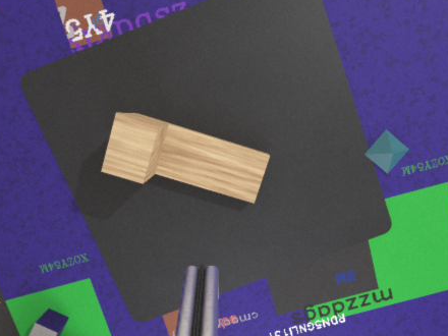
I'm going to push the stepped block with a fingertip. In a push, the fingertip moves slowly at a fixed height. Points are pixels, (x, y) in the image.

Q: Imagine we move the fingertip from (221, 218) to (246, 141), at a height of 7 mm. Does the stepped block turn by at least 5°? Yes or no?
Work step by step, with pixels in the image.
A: In the image, it goes mostly up.
The center of mass is at (172, 153).
The push's line passes right of the center of mass.
Pushing up, right of the center of mass, turns it counterclockwise.
Answer: Yes
